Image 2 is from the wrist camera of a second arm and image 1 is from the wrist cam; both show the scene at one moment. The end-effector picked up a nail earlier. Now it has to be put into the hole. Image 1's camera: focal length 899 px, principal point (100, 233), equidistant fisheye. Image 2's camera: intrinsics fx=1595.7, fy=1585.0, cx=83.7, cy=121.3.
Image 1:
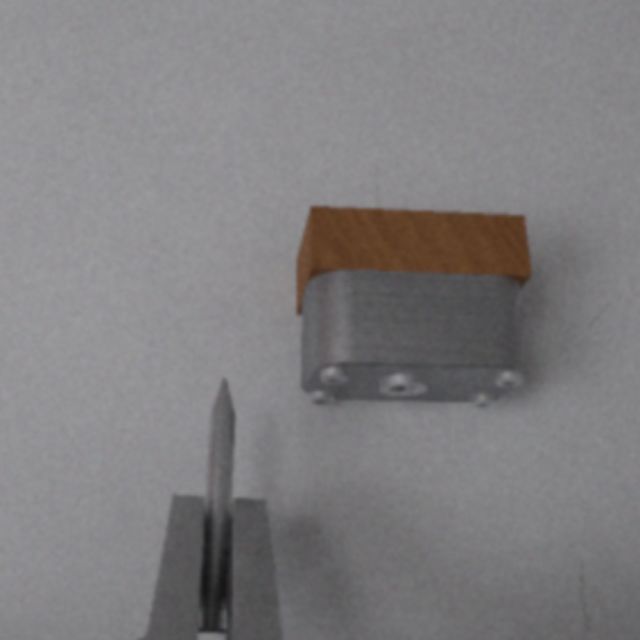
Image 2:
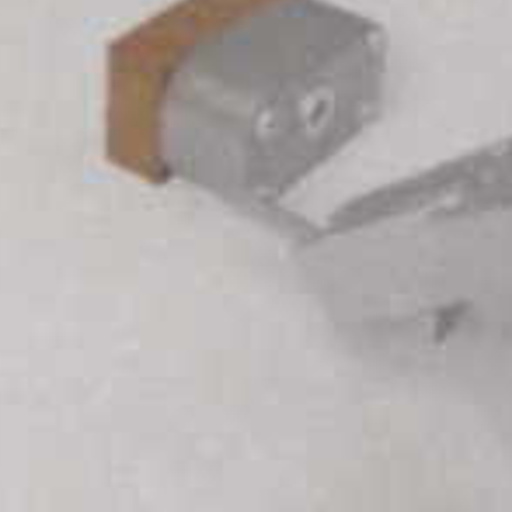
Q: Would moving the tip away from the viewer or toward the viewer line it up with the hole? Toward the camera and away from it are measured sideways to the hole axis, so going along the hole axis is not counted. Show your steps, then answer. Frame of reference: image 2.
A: Image 2: tip at (200, 183), hole at (319, 113)
Image 1: tip at (224, 378), hole at (403, 389)
Let g be the gap along the axis, d the offset away from image 2's camera, and s the offset downward in image 2
s ≈ 22.5 mm
In image 2 it looks -14.4 mm out along the axis: 0.91 g + 0.42 d - 0.02 s = -14.4
In image 1 it looks -37.8 mm across the axis (right is positive): 0.58 d - 0.81 s = -37.8
Solving: g = 0.2 mm, d = -33.7 mm
Answer: away
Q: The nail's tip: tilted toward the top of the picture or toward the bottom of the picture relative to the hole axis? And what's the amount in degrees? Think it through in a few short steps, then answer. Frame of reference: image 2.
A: Tip at (200, 183)
50 mm back along its center line: (433, 301)
If it were straight, that would be at (433, 301)
The difference has a component of 0.0 px toward the bottom of the picture
At about 5.85 px/mm, that's 0.0 / 5.85 = 0.0 mm
Its back end leans asin(0.0 / 50) = 0° that way
Answer: 0 degrees
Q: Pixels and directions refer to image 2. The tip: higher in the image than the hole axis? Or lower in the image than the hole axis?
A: lower
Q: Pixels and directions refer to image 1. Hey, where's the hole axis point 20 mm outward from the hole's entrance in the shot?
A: (404, 479)
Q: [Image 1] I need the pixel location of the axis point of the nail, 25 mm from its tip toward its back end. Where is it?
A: (218, 494)
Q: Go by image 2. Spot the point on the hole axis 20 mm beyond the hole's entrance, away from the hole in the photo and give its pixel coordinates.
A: (403, 151)
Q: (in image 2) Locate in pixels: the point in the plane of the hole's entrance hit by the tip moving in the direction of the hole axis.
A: (200, 183)
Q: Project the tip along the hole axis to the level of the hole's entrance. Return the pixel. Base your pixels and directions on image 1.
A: (224, 377)
